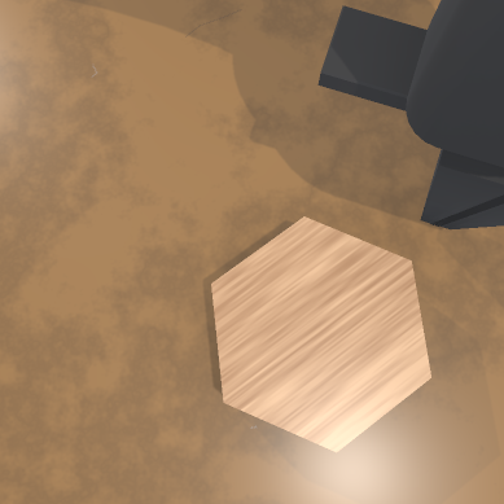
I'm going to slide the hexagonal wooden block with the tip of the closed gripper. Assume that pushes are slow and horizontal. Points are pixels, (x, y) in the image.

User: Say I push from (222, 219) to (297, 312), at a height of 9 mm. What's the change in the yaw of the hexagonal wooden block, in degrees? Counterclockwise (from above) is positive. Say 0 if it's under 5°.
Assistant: 0
